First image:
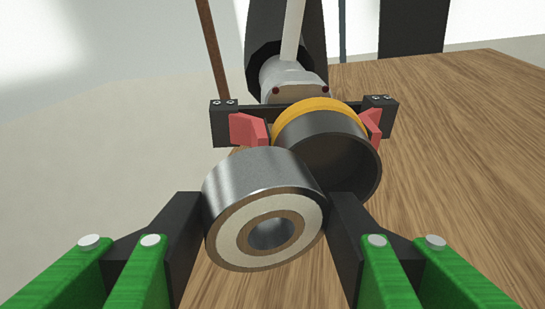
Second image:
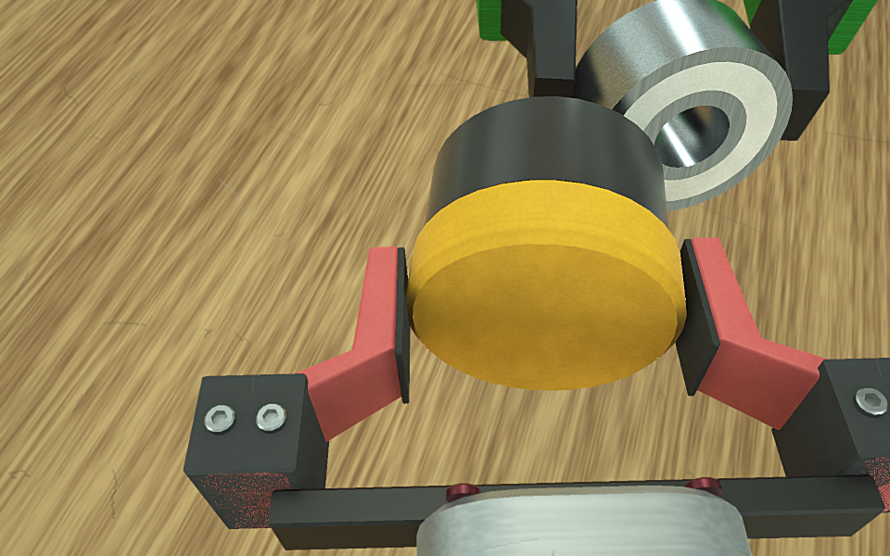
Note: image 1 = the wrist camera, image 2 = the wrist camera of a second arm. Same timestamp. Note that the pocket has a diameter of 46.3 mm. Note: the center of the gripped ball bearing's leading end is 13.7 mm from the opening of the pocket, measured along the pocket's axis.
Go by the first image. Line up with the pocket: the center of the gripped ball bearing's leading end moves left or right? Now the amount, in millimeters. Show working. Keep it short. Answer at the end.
Leading end at [257, 191], pocket at [327, 179]
Gap along the axis ≈ 13.7 mm
Pushed straight in, it lands at [258, 171]
Its miss has a component of 67.4 px left
Scale that way ≈ 2.19 px/mm
Offset = 67.4 / 2.19 = 30.8 mm
=> Right, 30.8 mm
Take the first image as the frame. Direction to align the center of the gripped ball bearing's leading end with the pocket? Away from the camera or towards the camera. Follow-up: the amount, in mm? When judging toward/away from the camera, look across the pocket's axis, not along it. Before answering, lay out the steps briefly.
The first image: leading end at [257, 191], pocket at [327, 179]
The second image: leading end at [691, 137], pocket at [545, 187]
Let g be the gap along the axis, d the offset away from the first image's camera, and s the offset to the right in the first image
s ≈ -30.7 mm
In the first image it looks -2.8 mm out along the axis: 0.64 g + 0.75 d + 0.14 s = -2.8
In the second image it looks 11.4 mm out along the axis: 0.72 g - 0.68 d + 0.16 s = 11.4
Solving: g = 13.6 mm, d = -9.6 mm
=> Away, 9.6 mm
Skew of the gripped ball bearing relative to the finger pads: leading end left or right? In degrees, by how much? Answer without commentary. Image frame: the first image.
Left, 15°
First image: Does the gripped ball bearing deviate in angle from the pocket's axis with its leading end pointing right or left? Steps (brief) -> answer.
Leading end at [257, 191]
20 mm back along its center line: [270, 231]
If it were straight, that would be at [255, 230]
The difference has a component of 14.3 px right
At about 2.85 px/mm, that's 14.3 / 2.85 = 5.0 mm
Its tail end leans asin(5.0 / 20) = 14° that way, so its leading end points left
=> Left
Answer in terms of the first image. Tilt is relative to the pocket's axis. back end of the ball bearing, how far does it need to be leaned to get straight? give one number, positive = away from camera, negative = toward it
-7°
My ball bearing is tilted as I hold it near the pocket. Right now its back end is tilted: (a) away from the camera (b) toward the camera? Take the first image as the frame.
a
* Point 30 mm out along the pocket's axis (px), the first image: [342, 230]
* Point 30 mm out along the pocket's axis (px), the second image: [548, 99]
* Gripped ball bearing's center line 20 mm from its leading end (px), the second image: [660, 86]
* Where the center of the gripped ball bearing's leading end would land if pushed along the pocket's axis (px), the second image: [697, 181]
